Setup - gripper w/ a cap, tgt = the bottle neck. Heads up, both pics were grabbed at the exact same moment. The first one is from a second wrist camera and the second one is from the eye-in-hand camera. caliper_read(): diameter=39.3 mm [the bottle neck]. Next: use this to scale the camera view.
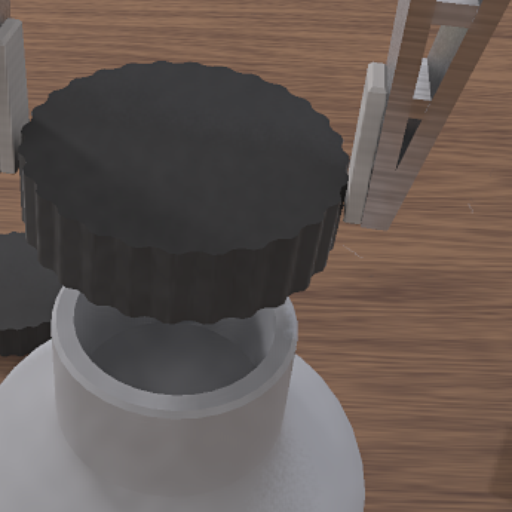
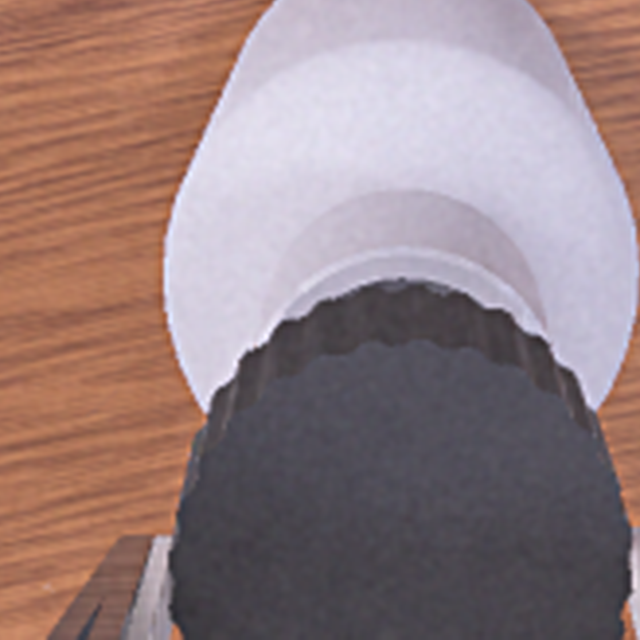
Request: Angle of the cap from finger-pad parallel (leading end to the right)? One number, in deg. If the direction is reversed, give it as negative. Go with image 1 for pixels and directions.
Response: -2

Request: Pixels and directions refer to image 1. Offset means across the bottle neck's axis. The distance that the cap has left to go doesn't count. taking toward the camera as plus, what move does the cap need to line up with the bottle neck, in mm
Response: +2 mm

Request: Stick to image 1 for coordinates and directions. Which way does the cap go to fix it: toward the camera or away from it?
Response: Toward the camera, 2 mm.

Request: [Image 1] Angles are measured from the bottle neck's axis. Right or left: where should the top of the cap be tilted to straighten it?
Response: left

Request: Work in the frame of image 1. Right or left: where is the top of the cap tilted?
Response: right

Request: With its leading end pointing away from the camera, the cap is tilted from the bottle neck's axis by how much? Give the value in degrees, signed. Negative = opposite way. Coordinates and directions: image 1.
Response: 0
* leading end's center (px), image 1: [179, 209]
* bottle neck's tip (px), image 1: [175, 314]
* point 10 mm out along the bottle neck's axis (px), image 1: [177, 267]
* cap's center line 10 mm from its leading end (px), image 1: [184, 154]
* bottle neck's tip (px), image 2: [403, 408]
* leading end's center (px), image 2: [399, 497]
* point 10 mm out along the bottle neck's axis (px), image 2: [403, 456]
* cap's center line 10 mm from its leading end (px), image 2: [402, 560]
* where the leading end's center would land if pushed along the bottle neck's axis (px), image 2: [398, 395]
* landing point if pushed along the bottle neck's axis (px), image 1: [173, 306]

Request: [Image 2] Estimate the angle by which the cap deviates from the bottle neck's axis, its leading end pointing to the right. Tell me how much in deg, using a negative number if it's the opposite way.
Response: -2

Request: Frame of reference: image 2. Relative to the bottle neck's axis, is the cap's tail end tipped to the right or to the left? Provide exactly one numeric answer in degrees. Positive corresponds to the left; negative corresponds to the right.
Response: -2
